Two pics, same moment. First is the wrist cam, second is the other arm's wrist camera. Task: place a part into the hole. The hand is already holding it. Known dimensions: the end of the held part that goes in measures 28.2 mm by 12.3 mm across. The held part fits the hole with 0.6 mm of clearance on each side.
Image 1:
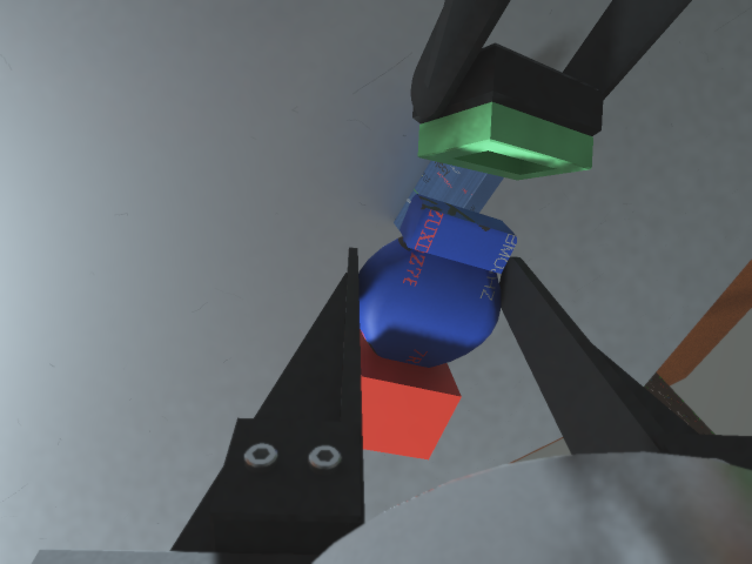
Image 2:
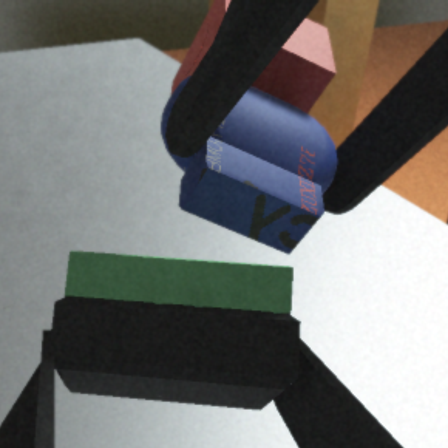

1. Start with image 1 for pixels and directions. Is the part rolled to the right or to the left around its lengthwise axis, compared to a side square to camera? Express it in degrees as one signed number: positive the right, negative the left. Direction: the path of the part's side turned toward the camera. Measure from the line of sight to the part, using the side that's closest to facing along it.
24

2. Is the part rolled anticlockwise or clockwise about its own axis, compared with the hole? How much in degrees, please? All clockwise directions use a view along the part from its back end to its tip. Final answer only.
22° anticlockwise

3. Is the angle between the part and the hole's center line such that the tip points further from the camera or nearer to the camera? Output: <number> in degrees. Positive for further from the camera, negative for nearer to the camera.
-21

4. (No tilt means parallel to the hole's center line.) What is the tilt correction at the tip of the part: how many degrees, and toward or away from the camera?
21° away from the camera

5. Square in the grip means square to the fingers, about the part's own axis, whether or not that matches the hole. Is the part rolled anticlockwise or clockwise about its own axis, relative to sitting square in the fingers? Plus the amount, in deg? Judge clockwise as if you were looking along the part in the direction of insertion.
6° clockwise

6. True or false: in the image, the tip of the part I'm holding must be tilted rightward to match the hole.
False

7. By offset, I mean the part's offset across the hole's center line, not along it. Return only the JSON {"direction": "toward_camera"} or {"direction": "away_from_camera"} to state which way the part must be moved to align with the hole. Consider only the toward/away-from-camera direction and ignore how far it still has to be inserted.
{"direction": "away_from_camera"}

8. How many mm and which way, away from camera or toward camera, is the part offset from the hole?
11 mm toward the camera.
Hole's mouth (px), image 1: x=505, y=163
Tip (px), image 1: x=466, y=214
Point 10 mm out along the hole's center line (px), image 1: x=503, y=198
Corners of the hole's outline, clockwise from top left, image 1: x=451, y=158, x=488, y=150, x=557, y=169, x=520, y=174
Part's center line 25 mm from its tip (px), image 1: x=431, y=292
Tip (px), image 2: x=250, y=213
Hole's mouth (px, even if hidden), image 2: x=176, y=280
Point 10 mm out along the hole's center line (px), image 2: x=179, y=236
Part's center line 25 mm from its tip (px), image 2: x=248, y=149
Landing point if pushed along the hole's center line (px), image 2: x=245, y=285
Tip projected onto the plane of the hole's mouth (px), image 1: x=469, y=154
